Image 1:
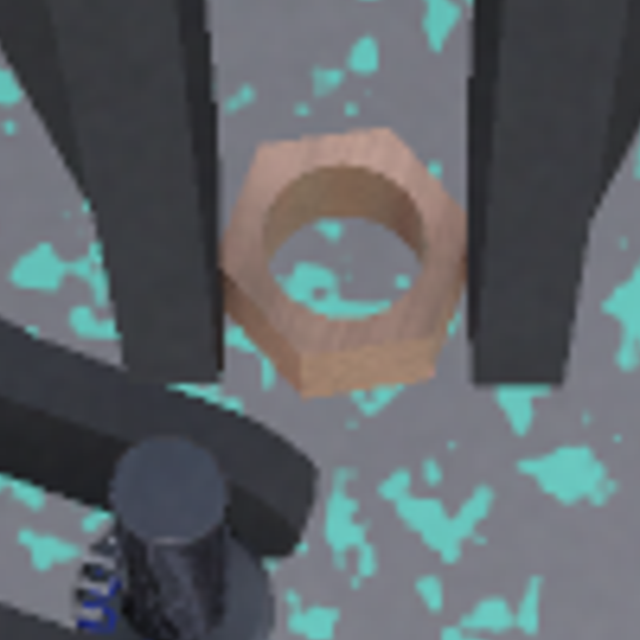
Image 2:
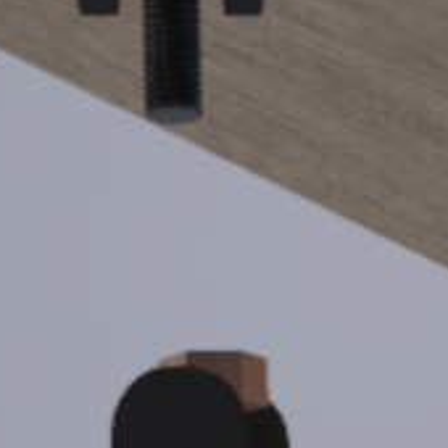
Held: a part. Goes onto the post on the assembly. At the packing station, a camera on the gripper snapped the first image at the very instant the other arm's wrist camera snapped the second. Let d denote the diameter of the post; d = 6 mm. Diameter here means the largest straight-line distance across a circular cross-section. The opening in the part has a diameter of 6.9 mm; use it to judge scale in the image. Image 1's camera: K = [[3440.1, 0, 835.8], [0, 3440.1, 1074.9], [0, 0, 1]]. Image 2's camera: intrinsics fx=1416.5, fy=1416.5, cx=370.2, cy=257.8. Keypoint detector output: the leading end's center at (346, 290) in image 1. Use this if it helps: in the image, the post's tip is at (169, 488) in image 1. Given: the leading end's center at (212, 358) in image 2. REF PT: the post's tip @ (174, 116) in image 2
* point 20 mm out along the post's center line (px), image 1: (161, 329)
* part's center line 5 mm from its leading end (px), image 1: (345, 241)
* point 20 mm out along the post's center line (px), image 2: (178, 314)
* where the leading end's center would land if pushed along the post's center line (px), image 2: (207, 137)
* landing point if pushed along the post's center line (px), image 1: (330, 479)
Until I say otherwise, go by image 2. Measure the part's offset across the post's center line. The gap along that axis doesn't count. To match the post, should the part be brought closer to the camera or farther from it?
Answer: Closer
